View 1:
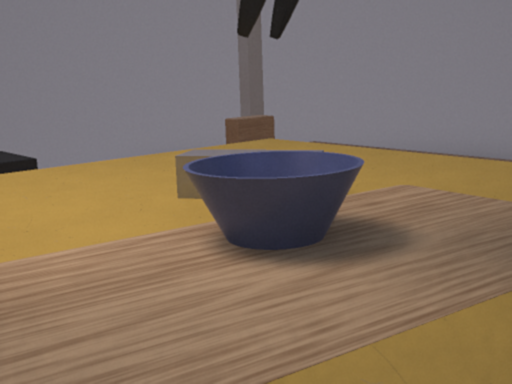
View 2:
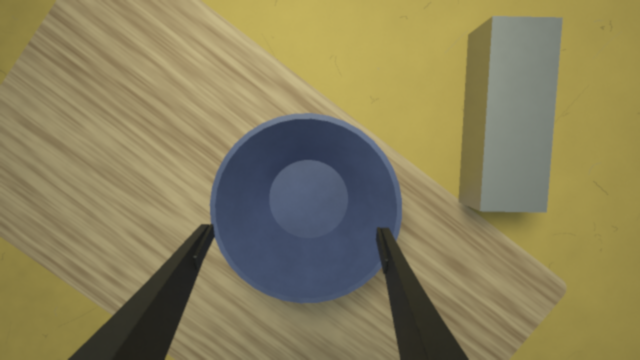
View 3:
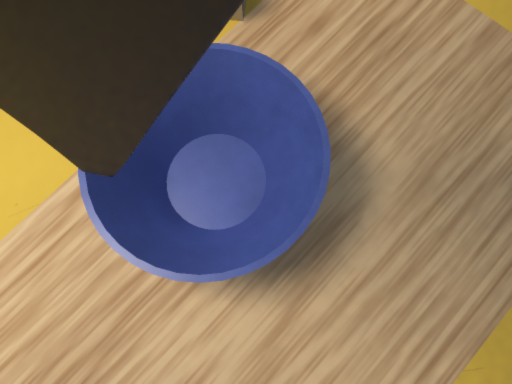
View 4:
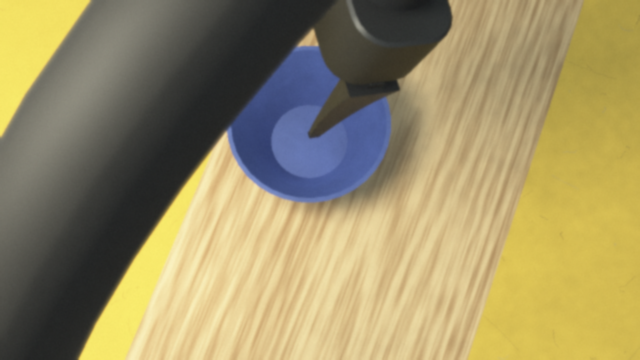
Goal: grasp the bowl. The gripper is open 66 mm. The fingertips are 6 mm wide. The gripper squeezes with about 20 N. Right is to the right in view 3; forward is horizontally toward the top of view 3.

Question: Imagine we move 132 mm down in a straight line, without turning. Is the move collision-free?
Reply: No
